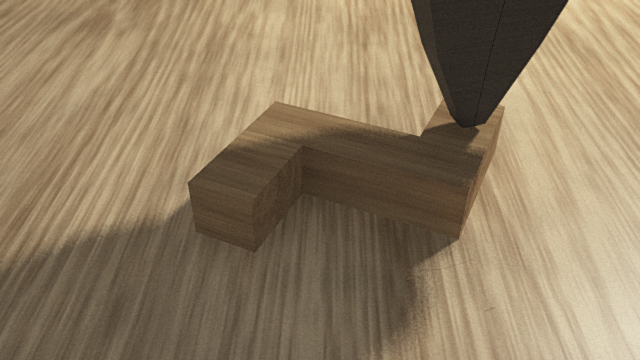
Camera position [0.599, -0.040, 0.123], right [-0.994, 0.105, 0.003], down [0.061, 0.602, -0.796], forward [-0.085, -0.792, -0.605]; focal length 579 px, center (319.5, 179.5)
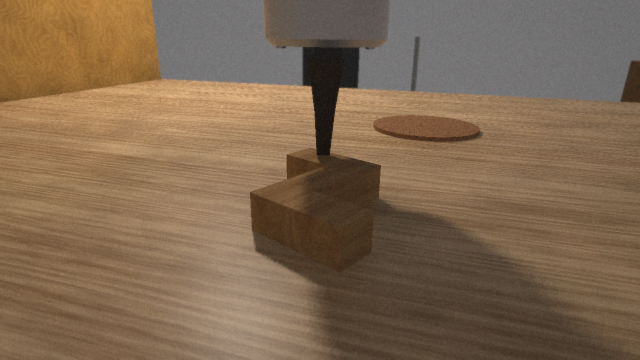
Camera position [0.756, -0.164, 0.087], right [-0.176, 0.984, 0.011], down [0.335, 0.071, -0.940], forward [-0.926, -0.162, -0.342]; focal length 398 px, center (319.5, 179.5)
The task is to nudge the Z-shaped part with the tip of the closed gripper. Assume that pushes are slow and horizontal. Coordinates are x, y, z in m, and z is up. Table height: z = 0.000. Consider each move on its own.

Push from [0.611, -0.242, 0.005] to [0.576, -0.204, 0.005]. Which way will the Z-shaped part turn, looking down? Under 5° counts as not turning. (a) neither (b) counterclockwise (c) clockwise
a

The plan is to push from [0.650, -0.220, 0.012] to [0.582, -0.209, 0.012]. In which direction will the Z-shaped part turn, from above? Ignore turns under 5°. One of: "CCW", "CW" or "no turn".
CW

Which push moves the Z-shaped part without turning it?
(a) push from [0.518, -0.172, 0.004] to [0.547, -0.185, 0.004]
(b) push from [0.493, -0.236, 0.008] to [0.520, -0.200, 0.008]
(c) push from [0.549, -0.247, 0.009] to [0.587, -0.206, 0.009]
(a)

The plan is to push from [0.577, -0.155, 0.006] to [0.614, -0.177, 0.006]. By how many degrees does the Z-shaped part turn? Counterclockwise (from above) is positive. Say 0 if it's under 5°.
-14
